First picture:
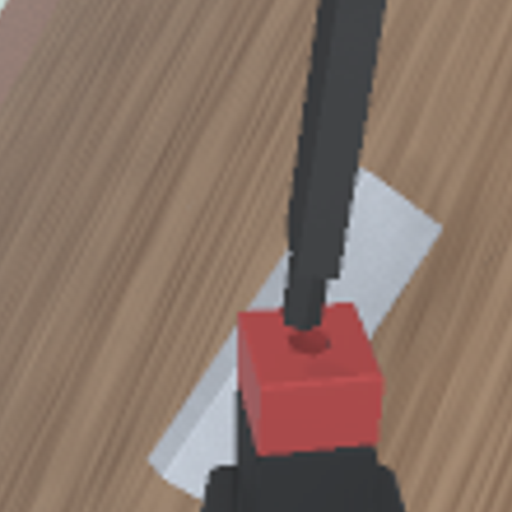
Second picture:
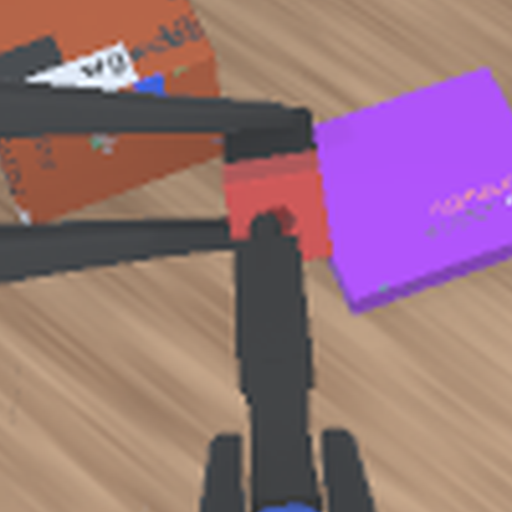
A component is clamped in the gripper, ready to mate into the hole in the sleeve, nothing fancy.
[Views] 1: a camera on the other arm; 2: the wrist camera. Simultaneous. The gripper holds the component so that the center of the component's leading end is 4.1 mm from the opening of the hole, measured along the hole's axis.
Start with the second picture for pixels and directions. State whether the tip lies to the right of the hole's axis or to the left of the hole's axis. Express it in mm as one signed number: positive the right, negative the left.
-2
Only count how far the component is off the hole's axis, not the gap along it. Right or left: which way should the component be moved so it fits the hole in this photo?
right
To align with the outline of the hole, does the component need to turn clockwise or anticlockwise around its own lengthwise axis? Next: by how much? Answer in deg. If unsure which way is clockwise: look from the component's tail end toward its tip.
Unclear from this view: somewhere between 15° clockwise and 23° anticlockwise. A closer look or another angle would help.
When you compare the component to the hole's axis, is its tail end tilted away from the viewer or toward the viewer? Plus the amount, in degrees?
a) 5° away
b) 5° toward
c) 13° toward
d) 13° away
a
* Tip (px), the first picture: [301, 319]
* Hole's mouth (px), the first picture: [309, 341]
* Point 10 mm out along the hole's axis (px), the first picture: [314, 258]
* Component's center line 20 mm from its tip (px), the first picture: [329, 139]
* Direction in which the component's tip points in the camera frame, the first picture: [-0.12, 0.79, 0.61]
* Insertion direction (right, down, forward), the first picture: [-0.03, 0.78, 0.62]
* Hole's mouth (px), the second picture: [278, 221]
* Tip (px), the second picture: [264, 224]
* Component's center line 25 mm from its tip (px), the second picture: [271, 317]
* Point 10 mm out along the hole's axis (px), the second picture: [281, 249]
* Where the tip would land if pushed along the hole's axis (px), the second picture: [264, 214]
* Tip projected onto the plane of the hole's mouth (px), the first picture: [299, 353]
